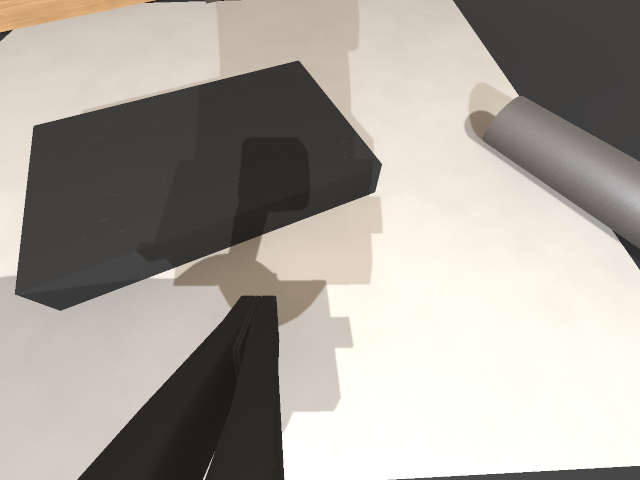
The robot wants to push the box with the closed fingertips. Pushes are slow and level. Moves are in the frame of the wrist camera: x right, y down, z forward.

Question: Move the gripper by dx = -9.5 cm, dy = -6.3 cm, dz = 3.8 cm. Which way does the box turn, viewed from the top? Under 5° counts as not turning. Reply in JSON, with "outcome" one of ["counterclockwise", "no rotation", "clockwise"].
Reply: {"outcome": "clockwise"}

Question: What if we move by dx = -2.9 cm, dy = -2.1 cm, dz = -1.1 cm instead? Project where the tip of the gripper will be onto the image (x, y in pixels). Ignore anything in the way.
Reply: (177, 273)
